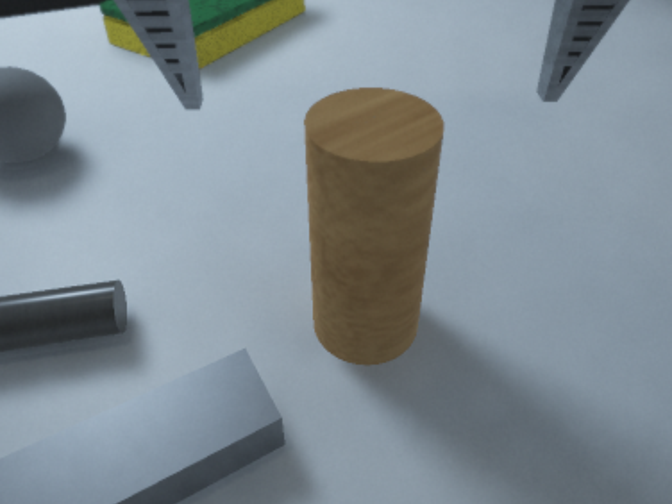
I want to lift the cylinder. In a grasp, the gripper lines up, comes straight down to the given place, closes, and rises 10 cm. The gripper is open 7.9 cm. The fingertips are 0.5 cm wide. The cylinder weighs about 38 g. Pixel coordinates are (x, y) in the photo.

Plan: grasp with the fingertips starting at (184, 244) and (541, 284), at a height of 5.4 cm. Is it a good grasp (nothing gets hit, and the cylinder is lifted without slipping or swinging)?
No.
